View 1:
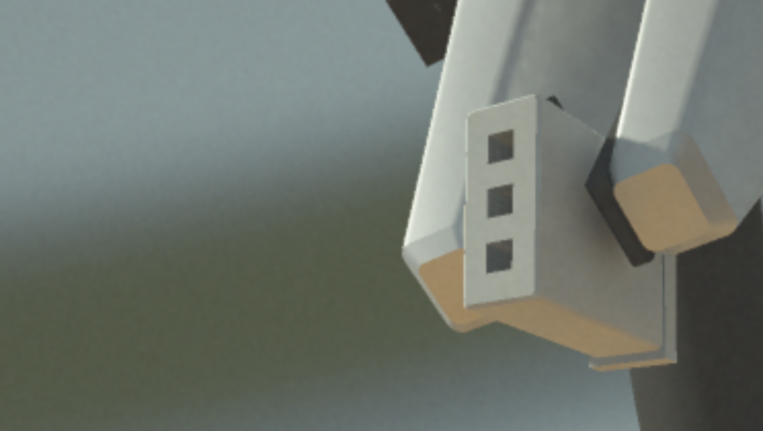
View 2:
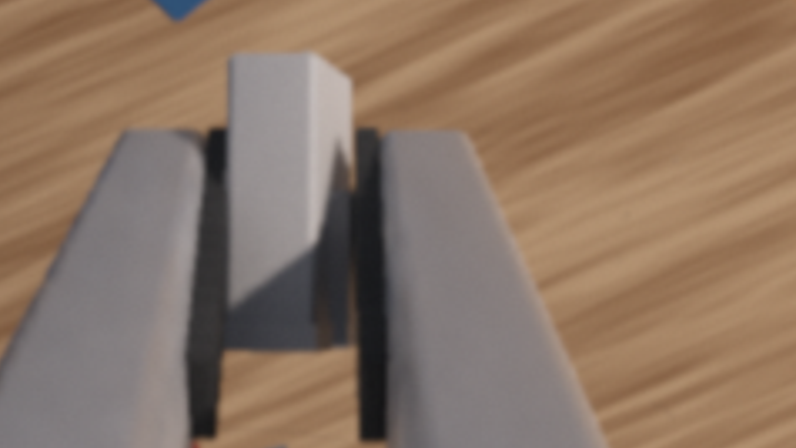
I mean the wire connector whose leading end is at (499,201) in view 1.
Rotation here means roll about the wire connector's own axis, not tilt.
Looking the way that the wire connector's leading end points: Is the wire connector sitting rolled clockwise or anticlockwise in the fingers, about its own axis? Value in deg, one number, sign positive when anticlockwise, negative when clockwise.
11
